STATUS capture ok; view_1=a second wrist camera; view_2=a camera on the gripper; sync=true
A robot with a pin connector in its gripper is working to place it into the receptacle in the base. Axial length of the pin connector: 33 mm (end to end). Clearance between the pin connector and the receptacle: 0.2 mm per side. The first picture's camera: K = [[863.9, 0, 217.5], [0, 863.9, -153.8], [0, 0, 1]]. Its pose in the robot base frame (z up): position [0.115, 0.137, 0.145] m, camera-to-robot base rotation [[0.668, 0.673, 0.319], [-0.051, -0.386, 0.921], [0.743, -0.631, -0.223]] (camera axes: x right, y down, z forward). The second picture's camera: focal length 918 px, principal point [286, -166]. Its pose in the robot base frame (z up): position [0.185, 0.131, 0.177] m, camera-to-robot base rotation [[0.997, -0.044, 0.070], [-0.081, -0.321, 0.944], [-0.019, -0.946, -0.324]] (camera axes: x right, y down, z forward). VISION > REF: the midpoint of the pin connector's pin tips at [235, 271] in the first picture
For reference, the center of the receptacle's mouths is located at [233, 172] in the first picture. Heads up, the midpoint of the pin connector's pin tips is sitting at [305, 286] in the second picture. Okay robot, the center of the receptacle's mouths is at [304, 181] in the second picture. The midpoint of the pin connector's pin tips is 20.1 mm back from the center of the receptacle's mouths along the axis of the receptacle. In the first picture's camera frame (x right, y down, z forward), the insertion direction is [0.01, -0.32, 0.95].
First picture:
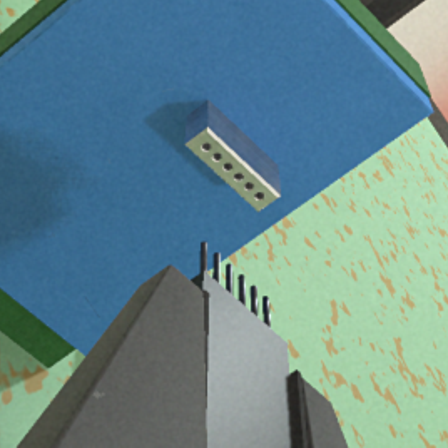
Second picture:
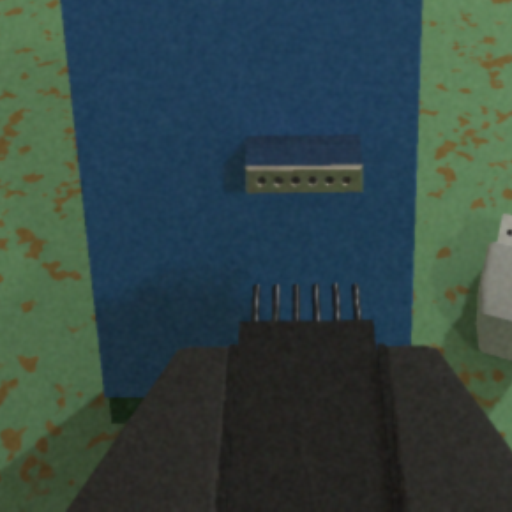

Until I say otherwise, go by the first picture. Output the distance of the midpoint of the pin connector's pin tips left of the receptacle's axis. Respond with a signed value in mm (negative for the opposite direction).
-0.1
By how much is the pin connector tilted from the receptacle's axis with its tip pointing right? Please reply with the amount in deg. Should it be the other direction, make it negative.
0
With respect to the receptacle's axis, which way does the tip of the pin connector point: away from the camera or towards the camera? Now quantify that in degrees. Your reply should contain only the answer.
0°
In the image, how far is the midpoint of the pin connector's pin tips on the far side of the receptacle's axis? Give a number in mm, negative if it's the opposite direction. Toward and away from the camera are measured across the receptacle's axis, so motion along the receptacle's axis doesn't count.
-0.1
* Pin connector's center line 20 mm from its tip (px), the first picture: [237, 409]
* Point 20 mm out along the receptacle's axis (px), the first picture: [234, 271]
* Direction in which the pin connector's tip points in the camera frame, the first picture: [0.01, -0.33, 0.95]
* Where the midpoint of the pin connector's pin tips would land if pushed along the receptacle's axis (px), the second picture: [304, 180]
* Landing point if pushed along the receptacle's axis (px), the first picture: [233, 171]
